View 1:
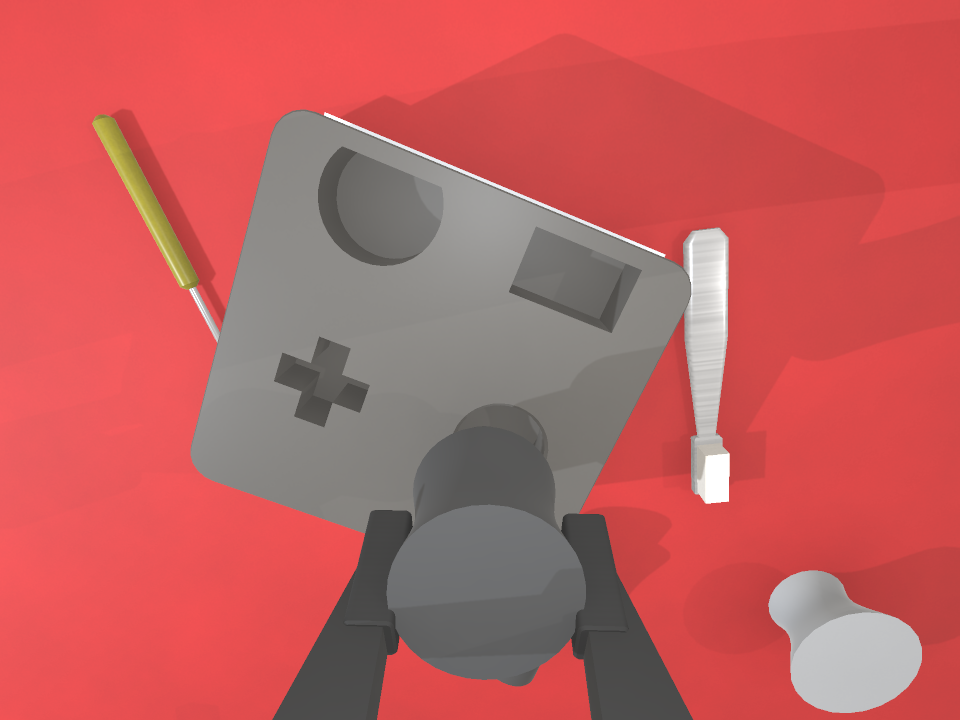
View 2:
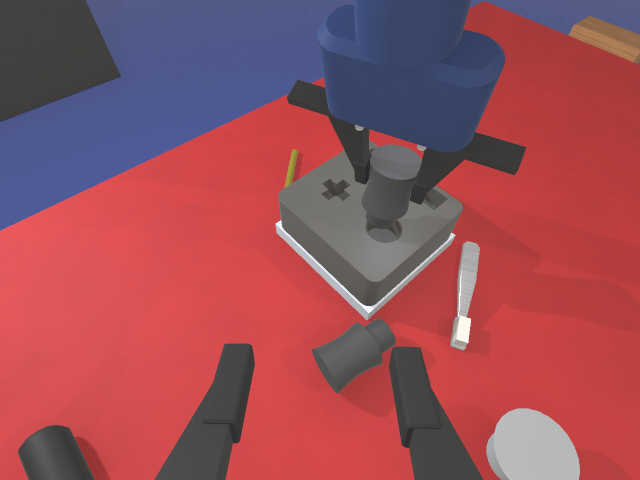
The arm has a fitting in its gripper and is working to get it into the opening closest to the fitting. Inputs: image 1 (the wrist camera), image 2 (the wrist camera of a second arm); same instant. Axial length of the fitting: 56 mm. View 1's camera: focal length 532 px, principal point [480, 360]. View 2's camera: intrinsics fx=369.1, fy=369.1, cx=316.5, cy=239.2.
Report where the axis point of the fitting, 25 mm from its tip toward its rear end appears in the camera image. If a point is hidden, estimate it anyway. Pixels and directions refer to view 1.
[484, 509]
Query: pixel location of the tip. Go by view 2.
[380, 217]
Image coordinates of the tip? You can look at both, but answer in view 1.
[483, 464]
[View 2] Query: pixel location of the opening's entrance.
[384, 227]
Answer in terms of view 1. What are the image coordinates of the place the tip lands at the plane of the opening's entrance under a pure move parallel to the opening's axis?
[484, 448]
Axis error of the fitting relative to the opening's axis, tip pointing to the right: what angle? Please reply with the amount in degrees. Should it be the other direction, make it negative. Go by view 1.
-1
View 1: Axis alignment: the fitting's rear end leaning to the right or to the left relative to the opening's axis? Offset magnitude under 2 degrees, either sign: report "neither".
neither
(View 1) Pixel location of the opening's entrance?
[499, 448]
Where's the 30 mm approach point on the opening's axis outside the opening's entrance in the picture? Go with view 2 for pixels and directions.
[390, 203]
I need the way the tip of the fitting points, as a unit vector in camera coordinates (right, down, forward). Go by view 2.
[-0.05, 0.62, 0.79]
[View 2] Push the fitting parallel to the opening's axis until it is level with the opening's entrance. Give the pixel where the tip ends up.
[378, 225]
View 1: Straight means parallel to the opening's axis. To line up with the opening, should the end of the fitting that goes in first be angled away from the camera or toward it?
toward
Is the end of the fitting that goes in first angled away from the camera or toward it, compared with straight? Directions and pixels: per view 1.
away
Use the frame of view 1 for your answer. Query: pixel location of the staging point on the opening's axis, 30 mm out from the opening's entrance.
[501, 504]
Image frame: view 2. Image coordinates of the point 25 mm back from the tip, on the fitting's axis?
[386, 195]
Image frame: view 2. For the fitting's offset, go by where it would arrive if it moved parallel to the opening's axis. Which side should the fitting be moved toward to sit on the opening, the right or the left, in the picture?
right
